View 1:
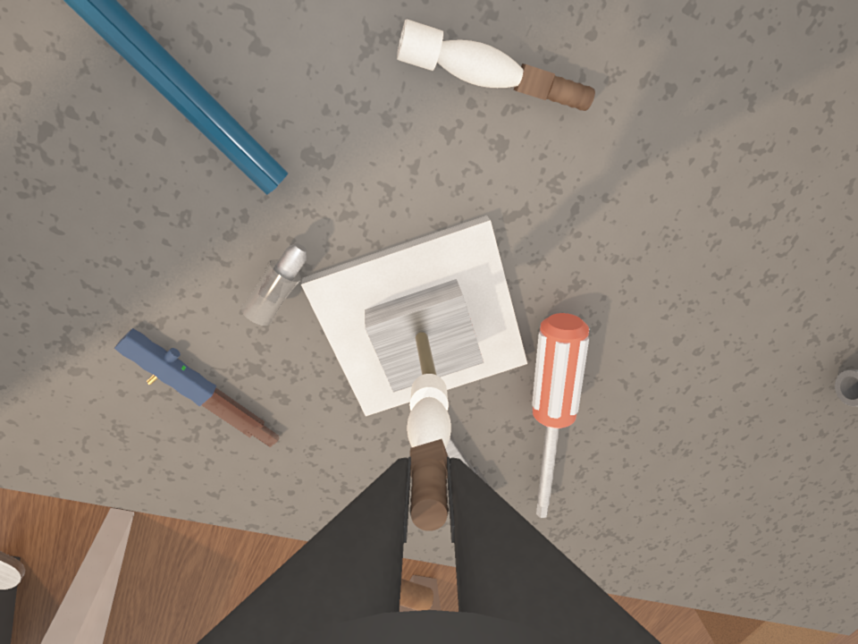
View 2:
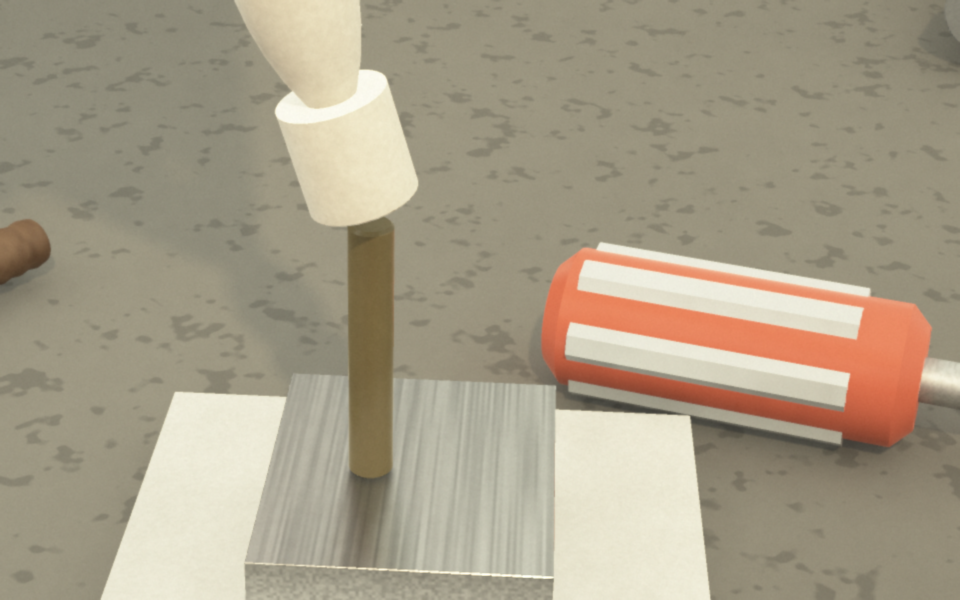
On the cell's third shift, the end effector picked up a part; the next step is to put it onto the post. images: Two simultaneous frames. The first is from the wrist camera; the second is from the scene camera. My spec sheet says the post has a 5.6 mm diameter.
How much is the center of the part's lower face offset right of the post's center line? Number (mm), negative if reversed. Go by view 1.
-1.2

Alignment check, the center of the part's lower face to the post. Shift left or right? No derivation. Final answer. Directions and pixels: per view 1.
Right

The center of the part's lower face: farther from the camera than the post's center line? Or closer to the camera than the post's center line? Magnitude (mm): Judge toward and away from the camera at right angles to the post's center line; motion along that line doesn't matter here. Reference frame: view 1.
0.5 mm closer

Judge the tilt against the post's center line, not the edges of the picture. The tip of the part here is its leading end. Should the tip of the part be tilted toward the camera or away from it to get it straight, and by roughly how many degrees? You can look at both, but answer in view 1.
Toward the camera, 16°

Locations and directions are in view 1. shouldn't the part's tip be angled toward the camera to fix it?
yes

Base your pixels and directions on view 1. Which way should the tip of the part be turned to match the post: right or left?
Left

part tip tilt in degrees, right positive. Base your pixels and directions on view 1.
4
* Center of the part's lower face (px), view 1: [429, 390]
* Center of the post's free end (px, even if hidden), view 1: [431, 384]
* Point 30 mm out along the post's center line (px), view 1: [442, 439]
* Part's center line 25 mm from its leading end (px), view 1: [429, 420]
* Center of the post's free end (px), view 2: [371, 223]
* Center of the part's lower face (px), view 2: [364, 199]
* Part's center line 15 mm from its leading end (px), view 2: [326, 83]
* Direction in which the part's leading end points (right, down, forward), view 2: [0.25, 0.84, 0.48]
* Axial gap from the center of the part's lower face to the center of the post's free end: 3.6 mm
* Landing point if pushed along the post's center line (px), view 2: [364, 227]
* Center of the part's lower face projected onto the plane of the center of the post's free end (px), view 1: [427, 384]

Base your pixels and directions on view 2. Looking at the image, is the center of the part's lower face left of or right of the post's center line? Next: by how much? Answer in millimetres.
0.8 mm left

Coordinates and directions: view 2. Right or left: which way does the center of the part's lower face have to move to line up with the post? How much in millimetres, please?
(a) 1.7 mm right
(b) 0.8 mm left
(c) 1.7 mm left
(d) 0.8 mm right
d
